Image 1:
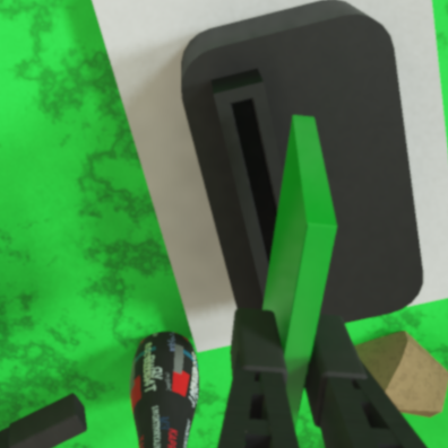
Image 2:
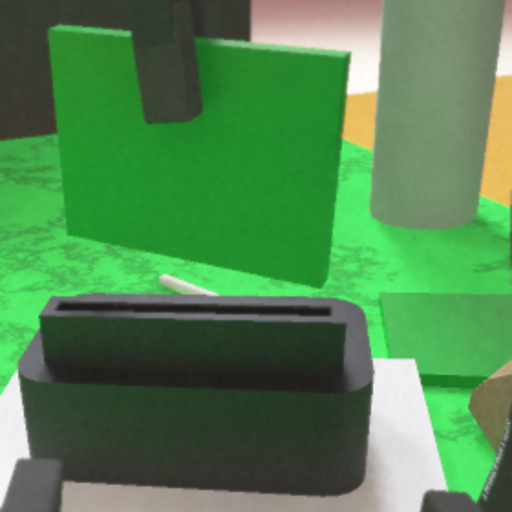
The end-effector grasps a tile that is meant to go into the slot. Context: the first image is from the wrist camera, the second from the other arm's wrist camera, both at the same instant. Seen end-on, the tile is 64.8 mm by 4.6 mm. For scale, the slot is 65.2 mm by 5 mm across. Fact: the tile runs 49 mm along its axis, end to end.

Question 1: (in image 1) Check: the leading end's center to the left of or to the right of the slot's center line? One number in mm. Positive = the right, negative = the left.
1.5

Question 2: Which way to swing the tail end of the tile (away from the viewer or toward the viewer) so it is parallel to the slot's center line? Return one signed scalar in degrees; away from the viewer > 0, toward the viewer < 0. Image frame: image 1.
-2

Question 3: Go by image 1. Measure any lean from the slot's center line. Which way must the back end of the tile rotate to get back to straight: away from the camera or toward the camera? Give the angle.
Toward the camera, 2°

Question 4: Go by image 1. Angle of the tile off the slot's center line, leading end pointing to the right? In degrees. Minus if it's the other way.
6

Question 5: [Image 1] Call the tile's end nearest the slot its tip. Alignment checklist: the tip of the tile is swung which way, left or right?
right

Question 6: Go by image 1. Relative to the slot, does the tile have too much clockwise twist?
Yes.

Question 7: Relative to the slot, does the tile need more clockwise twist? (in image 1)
No.
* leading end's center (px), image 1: [282, 246]
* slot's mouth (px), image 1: [269, 225]
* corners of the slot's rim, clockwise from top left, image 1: [231, 104], [252, 99], [302, 329], [284, 333]
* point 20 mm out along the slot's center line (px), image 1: [279, 262]
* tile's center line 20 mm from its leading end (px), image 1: [285, 294]
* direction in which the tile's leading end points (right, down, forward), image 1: [0.07, -0.47, 0.88]
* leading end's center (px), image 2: [189, 256]
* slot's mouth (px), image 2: [190, 308]
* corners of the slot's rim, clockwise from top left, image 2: [61, 301], [329, 306], [330, 315], [55, 309]
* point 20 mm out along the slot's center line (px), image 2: [188, 228]
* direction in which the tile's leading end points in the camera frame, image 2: [0.04, 0.82, 0.56]
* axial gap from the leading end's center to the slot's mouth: 12.6 mm
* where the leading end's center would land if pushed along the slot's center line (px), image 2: [191, 305]
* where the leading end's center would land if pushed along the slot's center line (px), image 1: [275, 223]

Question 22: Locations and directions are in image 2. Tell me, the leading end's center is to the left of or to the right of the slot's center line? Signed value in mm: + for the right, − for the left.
0.2

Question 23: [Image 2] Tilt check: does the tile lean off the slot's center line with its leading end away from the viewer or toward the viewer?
away

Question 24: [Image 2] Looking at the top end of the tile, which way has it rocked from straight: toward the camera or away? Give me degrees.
Toward the camera, 6°
